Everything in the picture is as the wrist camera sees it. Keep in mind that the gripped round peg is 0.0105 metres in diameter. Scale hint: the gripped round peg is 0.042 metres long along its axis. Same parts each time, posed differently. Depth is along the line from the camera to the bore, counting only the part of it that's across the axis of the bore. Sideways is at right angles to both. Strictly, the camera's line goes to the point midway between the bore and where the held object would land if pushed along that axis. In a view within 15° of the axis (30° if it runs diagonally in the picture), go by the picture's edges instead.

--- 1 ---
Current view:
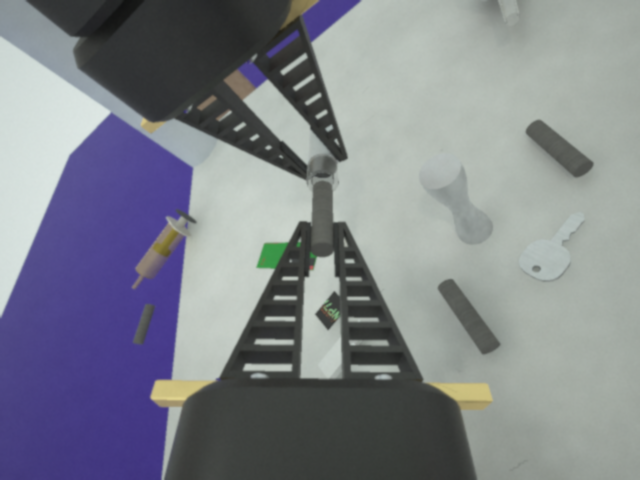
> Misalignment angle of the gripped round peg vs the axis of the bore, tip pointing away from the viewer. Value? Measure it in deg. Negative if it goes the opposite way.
0
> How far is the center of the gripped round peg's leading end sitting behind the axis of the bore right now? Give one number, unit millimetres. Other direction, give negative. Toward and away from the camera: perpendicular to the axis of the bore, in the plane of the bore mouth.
0.0
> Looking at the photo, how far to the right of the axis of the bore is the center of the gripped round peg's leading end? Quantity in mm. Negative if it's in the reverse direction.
0.0
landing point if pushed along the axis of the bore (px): (322, 182)
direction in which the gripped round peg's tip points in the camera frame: [0.01, -0.75, 0.66]

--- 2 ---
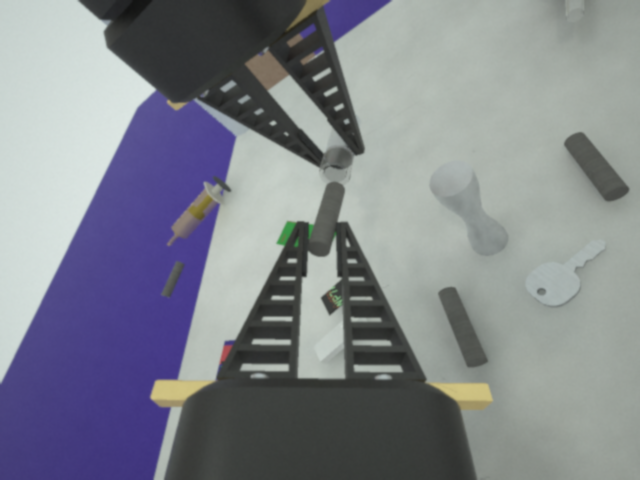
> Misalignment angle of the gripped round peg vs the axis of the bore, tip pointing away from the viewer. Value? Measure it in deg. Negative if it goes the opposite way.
4
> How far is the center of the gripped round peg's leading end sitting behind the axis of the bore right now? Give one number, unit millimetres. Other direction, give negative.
1.0
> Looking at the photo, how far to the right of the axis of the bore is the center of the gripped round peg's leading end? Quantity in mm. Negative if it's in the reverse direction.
2.2
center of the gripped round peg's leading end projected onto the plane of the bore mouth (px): (338, 177)
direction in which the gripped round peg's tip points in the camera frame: [0.21, -0.73, 0.65]

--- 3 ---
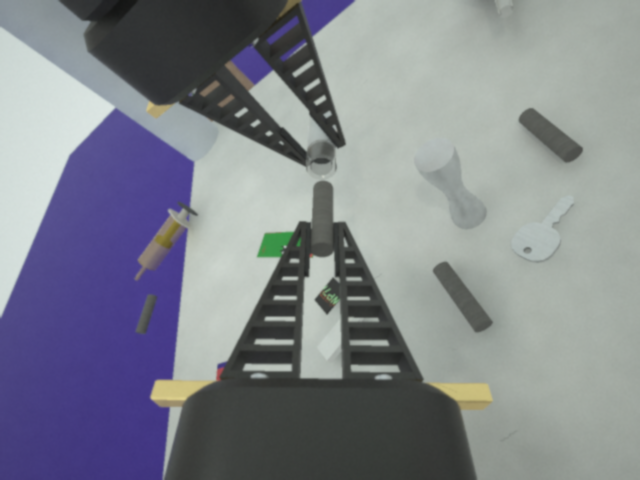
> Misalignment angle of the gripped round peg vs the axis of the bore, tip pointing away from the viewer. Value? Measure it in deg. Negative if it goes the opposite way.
0
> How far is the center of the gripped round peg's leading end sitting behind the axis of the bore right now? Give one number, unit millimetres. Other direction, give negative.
1.2
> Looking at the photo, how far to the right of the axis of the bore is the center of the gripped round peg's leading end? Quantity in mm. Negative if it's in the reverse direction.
1.1
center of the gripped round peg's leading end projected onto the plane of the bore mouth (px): (323, 169)
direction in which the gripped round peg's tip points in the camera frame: [0.02, -0.75, 0.66]

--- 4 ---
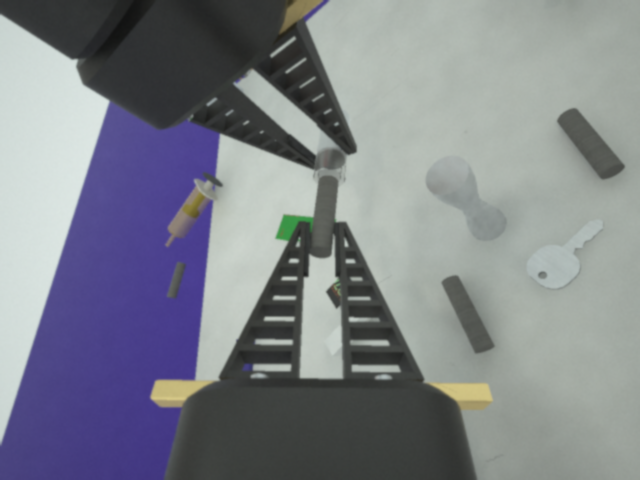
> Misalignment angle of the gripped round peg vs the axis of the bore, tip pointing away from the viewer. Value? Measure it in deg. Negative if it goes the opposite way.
0
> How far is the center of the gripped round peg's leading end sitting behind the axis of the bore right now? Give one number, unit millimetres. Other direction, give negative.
-3.6
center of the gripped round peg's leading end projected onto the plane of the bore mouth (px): (329, 173)
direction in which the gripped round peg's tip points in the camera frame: [0.10, -0.84, 0.53]

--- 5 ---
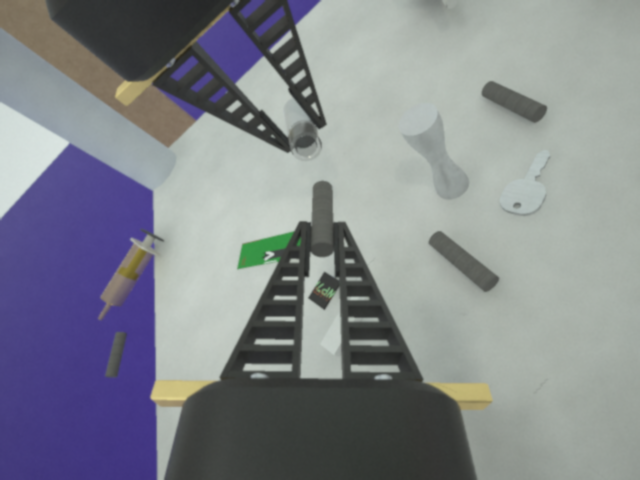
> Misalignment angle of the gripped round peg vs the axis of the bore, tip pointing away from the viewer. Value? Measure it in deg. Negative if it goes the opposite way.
-3
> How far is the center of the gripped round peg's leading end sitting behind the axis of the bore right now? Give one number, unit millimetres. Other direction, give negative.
14.3
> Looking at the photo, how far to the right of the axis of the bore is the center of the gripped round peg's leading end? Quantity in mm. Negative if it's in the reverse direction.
2.2
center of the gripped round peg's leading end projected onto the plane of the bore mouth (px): (316, 168)
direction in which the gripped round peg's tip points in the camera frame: [0.01, -0.75, 0.66]

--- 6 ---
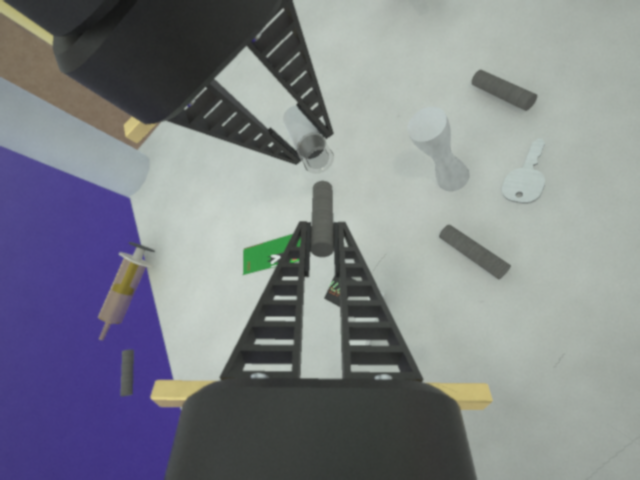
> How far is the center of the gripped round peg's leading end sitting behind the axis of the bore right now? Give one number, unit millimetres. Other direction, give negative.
5.2
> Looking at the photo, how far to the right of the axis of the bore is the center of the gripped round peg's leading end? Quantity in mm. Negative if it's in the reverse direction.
-5.2
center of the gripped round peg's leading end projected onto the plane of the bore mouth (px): (314, 171)
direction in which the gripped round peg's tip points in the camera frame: [0.01, -0.75, 0.66]

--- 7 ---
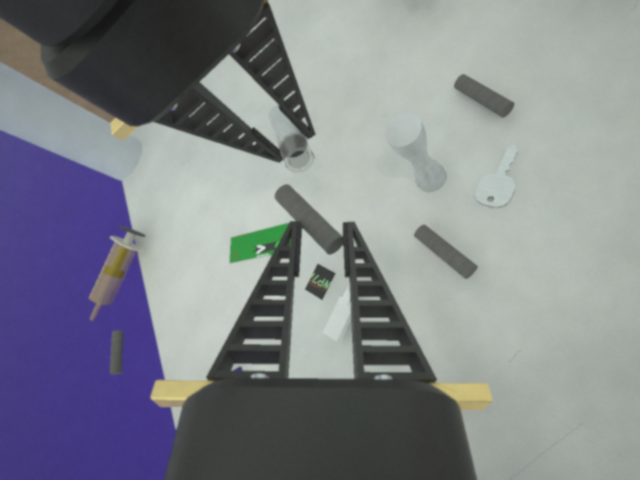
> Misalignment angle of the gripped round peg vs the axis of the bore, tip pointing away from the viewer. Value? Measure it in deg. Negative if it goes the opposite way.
-8
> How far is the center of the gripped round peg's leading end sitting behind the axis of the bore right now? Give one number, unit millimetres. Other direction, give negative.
-4.9
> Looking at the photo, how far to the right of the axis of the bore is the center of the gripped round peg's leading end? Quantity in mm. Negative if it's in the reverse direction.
-14.4
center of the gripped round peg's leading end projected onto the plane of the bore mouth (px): (273, 163)
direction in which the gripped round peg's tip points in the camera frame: [-0.62, -0.64, 0.46]

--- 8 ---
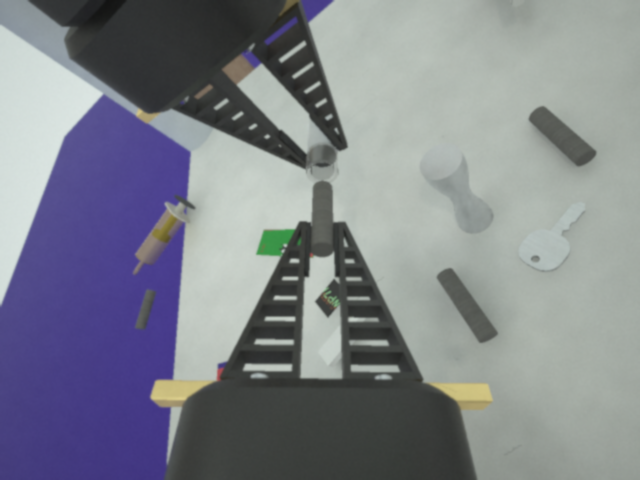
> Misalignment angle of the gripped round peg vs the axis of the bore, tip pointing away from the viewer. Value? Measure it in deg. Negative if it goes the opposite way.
3
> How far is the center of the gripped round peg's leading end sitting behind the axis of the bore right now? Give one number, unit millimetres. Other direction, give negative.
4.4
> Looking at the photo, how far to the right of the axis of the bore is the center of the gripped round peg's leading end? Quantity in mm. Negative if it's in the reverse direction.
0.2
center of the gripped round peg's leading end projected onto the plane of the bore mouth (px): (322, 179)
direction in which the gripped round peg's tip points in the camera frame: [0.01, -0.75, 0.66]
